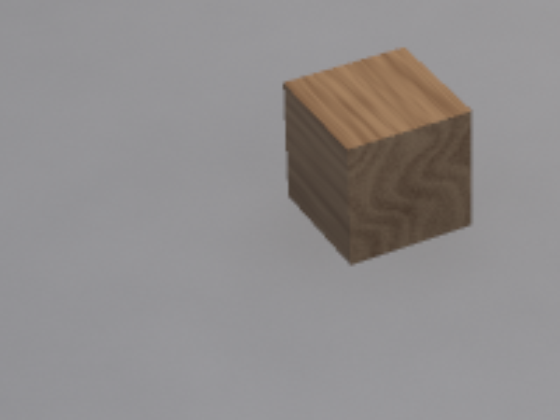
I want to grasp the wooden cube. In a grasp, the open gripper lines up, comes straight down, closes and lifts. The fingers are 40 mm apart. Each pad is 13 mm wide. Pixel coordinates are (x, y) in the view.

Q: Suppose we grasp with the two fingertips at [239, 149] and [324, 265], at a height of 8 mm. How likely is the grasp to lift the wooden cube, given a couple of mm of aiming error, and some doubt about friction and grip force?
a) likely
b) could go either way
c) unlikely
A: b
